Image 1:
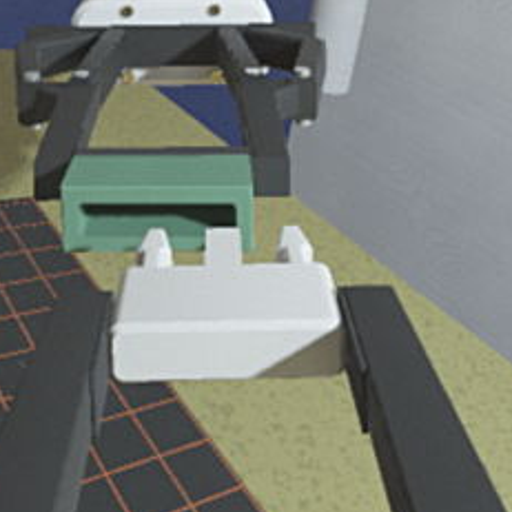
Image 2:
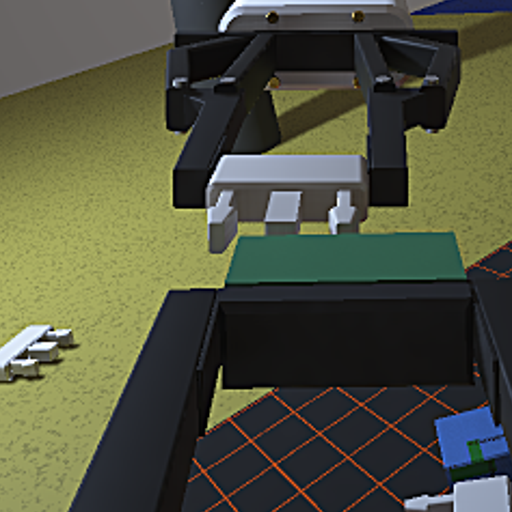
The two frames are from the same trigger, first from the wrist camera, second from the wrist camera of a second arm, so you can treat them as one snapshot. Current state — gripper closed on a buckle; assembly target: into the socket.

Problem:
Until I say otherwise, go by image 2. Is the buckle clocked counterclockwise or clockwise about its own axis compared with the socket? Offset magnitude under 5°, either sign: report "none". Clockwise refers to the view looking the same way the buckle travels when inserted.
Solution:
none

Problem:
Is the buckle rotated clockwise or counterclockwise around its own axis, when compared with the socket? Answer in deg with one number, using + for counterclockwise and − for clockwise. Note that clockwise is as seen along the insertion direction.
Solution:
1

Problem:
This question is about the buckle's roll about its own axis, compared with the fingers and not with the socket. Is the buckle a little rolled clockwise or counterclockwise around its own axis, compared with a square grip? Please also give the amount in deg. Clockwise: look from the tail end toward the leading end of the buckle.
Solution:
0°

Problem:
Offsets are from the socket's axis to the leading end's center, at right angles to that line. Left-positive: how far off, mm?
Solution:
13.7 mm
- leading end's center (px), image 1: [223, 243]
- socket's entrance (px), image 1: [156, 220]
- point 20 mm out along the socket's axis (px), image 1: [149, 269]
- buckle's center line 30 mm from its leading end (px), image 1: [226, 336]
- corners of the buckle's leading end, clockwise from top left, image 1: [147, 229], [297, 225], [298, 257], [148, 261]
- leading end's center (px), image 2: [280, 238]
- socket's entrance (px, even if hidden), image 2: [347, 270]
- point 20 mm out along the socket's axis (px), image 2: [348, 221]
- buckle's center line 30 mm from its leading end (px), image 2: [291, 179]
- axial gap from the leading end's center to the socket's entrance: 11.6 mm
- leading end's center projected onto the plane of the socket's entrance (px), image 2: [274, 267]
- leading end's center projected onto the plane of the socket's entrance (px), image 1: [222, 216]
